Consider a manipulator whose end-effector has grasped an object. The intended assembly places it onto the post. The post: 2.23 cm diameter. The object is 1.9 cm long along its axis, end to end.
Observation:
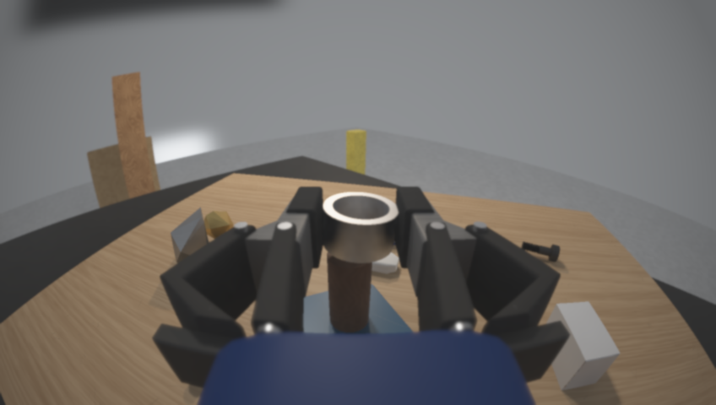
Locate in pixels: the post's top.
(349, 254)
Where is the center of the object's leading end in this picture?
(358, 242)
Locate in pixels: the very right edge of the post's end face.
(372, 254)
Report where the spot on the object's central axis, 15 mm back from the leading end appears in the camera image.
(360, 214)
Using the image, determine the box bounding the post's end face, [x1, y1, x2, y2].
[326, 242, 372, 268]
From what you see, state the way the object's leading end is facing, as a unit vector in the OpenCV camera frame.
[-0.07, 0.91, 0.40]
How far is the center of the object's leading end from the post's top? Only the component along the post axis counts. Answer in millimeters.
7.2 mm
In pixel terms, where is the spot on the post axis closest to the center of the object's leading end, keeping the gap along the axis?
(349, 241)
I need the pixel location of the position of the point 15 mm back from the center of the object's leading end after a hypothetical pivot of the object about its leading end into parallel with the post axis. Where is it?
(358, 213)
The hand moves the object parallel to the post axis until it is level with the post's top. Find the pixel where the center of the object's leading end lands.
(357, 255)
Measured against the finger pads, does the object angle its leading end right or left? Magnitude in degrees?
Left, 4°
